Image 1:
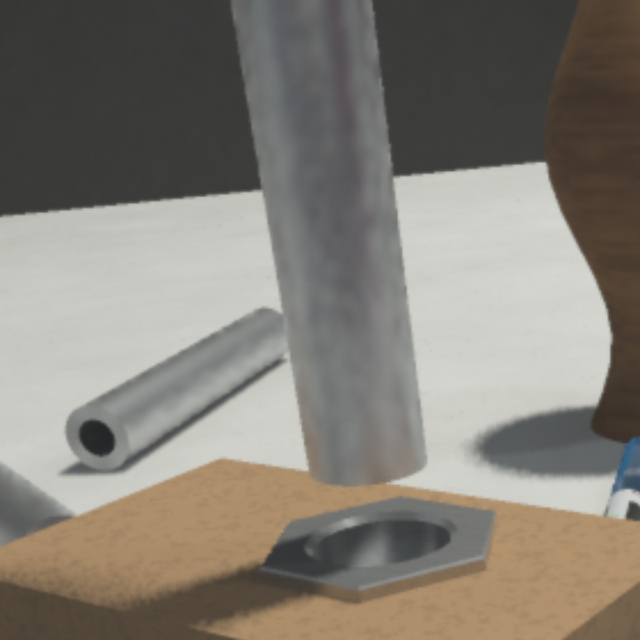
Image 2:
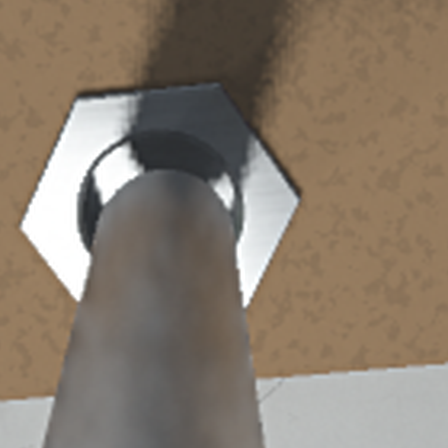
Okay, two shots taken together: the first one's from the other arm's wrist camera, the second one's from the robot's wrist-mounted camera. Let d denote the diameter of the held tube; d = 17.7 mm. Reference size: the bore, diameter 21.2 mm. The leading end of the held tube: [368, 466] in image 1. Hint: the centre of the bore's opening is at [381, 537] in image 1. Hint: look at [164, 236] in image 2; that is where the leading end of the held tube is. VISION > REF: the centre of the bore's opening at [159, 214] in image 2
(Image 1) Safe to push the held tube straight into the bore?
Yes. It's lined up and straight, so slide it straight in.
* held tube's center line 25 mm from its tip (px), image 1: [344, 296]
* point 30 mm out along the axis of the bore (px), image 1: [352, 341]
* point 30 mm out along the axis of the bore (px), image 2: [155, 276]
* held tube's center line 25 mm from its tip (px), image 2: [162, 295]
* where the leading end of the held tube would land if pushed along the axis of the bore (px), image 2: [165, 216]
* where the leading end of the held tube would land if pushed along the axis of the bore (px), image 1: [378, 535]

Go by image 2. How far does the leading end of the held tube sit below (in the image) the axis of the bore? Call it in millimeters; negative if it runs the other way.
0
